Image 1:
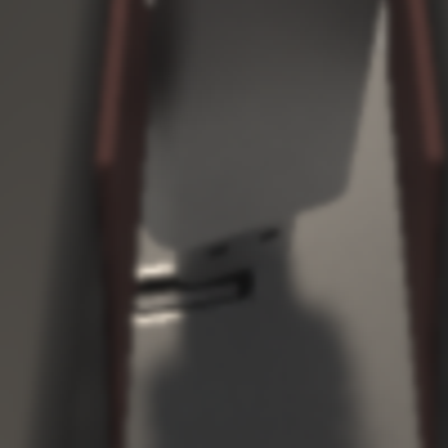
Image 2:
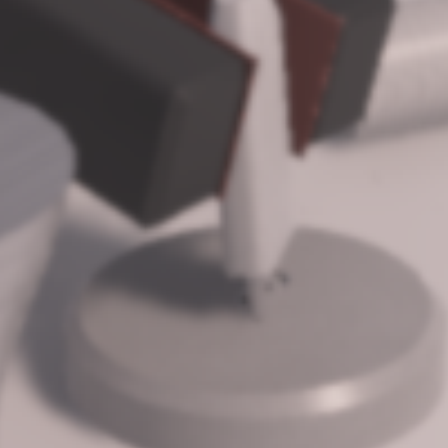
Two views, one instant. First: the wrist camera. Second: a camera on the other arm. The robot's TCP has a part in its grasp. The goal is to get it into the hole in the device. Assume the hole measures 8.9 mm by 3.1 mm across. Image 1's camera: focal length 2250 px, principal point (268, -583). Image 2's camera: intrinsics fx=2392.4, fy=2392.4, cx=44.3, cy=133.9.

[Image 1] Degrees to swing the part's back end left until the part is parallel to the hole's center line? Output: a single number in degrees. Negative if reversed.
3

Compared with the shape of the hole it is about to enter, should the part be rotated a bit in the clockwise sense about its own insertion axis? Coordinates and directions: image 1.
Yes

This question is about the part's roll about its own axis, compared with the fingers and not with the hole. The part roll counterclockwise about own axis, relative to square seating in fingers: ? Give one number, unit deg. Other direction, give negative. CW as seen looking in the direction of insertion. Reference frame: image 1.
22

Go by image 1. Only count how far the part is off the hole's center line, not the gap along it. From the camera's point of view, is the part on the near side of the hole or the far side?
The far side.

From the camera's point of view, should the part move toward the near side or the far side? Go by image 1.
Toward the near side.

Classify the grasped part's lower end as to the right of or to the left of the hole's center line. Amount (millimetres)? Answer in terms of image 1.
3 mm right

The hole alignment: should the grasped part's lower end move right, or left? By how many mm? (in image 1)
3 mm left

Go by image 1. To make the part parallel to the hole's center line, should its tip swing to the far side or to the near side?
near side

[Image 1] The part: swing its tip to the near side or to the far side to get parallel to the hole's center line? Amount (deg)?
2° to the near side

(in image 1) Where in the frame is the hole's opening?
(188, 289)

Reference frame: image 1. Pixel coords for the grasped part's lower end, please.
(233, 255)

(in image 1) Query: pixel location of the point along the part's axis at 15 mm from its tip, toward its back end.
(252, 117)

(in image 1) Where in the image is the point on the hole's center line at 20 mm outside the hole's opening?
(191, 92)

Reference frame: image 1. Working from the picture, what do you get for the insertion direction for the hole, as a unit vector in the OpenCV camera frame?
[-0.03, 0.82, 0.57]

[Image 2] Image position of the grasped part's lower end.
(264, 302)

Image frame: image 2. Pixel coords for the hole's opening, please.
(264, 289)

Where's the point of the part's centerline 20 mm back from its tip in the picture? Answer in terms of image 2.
(252, 153)

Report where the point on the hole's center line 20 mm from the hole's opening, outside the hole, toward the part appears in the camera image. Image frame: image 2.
(262, 139)

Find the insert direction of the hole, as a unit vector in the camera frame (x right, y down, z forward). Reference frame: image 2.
[0.05, 0.91, 0.42]

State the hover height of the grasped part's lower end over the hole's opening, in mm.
0

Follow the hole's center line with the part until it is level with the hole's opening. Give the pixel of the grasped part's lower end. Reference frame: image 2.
(265, 304)

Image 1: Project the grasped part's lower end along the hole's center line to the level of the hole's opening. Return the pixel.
(232, 258)
